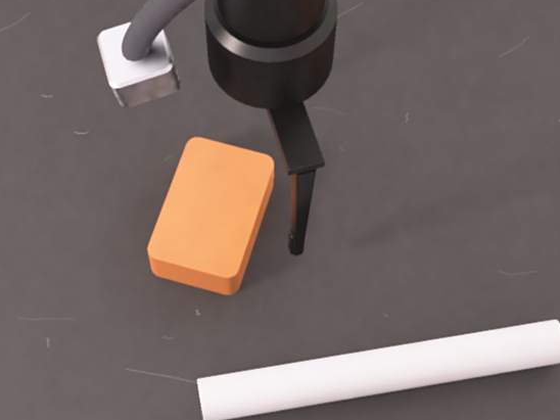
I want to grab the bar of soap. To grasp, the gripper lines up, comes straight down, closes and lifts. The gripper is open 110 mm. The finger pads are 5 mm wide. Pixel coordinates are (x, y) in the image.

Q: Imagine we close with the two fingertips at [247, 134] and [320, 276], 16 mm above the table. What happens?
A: A finger catches its edge, and pushes it aside.
